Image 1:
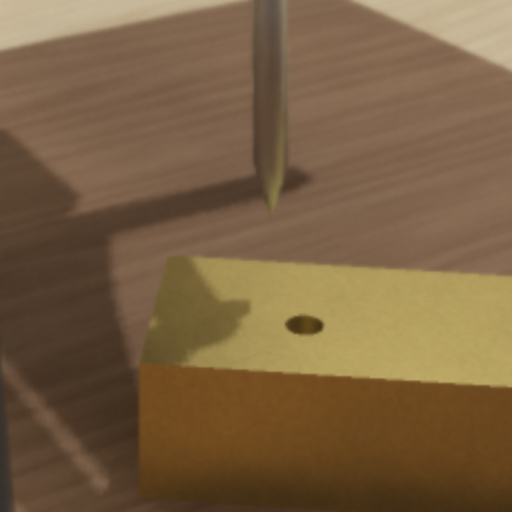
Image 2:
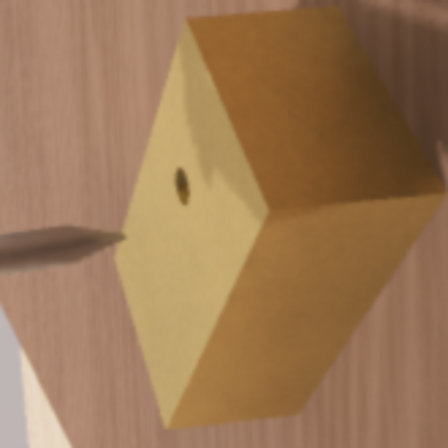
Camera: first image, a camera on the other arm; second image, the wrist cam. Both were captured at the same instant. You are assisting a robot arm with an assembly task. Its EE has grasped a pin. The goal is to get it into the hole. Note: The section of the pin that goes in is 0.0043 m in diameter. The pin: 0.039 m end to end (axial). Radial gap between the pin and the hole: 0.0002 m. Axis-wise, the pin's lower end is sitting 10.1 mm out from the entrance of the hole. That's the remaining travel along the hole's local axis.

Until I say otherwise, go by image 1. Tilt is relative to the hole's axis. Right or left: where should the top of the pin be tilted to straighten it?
right
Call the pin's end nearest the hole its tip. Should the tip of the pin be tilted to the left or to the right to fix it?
The tip should be tilted to the left.
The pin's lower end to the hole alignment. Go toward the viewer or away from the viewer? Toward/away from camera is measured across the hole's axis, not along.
toward
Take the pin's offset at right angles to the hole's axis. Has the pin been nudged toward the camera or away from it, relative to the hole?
Away from it
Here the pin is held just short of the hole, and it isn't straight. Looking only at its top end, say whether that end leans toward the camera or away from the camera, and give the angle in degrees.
Away from the camera, 5°
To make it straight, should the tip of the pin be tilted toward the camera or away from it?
The tip should be tilted 5° away from the camera.
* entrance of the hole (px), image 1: (304, 325)
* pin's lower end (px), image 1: (271, 212)
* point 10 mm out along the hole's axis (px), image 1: (308, 249)
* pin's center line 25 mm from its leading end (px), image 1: (269, 12)
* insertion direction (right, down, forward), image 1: [-0.03, 0.94, 0.34]
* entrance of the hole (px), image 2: (182, 186)
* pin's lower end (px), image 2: (125, 236)
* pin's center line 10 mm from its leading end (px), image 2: (37, 249)
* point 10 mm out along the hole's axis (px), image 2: (99, 194)
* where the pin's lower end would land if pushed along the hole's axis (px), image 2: (215, 227)
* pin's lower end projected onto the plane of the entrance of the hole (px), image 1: (268, 286)
